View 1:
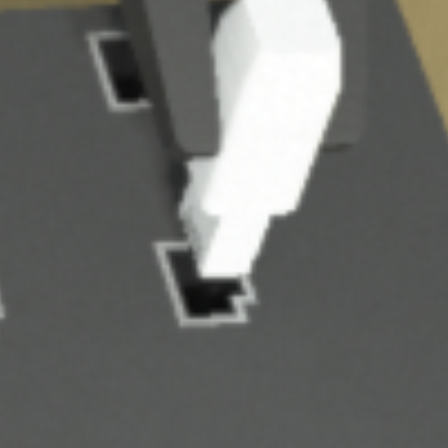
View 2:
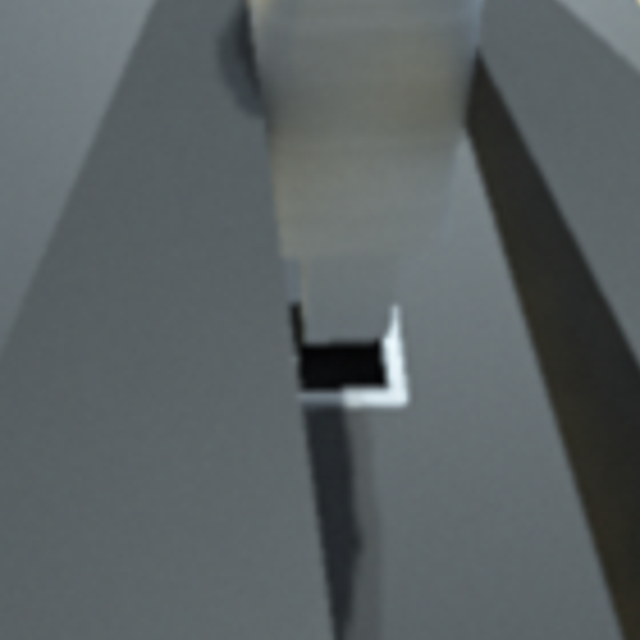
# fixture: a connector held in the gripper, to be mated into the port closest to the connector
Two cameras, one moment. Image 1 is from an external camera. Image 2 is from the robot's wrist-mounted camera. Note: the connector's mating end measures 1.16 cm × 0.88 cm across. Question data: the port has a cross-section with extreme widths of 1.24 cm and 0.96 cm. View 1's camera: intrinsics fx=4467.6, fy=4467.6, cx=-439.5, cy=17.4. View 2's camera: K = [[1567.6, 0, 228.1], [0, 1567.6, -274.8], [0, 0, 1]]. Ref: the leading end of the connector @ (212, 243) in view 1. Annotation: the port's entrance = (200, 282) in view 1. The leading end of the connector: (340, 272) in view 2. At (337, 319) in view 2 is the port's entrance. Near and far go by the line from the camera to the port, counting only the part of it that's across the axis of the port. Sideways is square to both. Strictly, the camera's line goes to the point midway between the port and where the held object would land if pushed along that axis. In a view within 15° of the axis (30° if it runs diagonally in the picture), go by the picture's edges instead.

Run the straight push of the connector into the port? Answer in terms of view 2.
Yes. It's lined up and straight, so guide it straight in.
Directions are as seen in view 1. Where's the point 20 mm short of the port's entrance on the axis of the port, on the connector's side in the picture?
(232, 190)
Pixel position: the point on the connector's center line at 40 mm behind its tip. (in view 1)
(279, 52)
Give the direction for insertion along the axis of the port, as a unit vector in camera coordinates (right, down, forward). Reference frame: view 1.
[-0.11, 0.67, 0.74]
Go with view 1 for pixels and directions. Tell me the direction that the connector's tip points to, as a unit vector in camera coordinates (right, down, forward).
[-0.11, 0.66, 0.74]
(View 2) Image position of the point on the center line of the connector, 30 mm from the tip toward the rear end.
(353, 38)
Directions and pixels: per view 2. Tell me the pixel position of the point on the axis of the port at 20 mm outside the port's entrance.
(345, 184)
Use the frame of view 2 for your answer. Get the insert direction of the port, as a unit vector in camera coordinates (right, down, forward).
[0.02, 0.75, 0.66]
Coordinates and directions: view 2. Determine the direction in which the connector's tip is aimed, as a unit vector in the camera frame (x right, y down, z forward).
[0.02, 0.75, 0.66]
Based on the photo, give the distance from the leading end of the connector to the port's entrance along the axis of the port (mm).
8.1 mm
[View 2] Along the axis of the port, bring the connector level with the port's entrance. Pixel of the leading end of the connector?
(337, 323)
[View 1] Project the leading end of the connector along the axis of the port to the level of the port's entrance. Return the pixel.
(200, 279)
